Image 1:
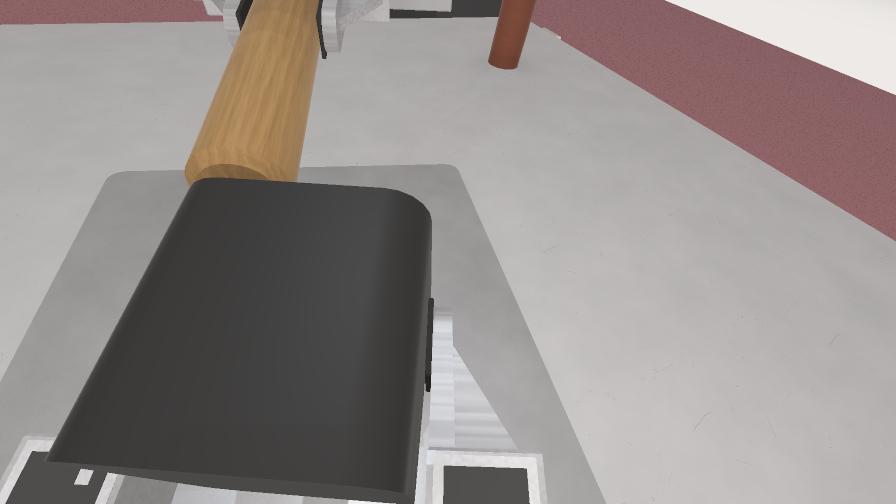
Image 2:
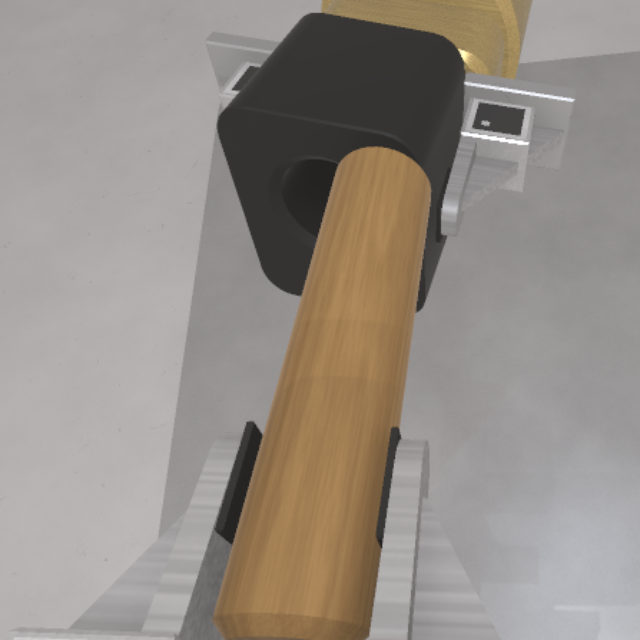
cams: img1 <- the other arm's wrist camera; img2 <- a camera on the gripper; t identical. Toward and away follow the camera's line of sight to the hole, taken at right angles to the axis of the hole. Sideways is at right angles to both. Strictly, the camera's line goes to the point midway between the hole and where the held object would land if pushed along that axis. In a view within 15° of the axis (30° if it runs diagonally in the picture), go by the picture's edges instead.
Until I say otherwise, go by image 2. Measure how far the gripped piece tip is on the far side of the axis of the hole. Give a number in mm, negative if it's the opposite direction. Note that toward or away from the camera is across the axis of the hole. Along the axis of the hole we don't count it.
-17.3

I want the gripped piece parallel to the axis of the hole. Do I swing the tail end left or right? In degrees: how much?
Left, 9°

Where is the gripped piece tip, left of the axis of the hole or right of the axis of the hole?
Right

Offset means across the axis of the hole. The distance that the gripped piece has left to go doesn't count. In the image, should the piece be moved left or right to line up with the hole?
Left
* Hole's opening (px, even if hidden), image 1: [328, 254]
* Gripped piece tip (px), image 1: [239, 194]
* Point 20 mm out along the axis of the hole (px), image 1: [347, 179]
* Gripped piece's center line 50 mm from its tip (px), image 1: [280, 48]
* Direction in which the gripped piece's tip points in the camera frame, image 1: [0.08, 0.82, -0.57]
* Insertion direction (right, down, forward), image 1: [-0.07, 0.84, -0.53]
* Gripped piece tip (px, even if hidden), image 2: [385, 181]
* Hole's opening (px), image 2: [329, 211]
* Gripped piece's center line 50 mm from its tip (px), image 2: [337, 414]
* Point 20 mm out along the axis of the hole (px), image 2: [294, 278]
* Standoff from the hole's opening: 3.1 mm
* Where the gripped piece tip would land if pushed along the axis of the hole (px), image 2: [389, 171]
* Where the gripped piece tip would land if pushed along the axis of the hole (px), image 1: [233, 208]

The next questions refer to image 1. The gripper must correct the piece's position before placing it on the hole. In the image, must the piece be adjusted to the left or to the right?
To the right

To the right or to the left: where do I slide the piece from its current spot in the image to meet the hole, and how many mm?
To the right, 17.8 mm
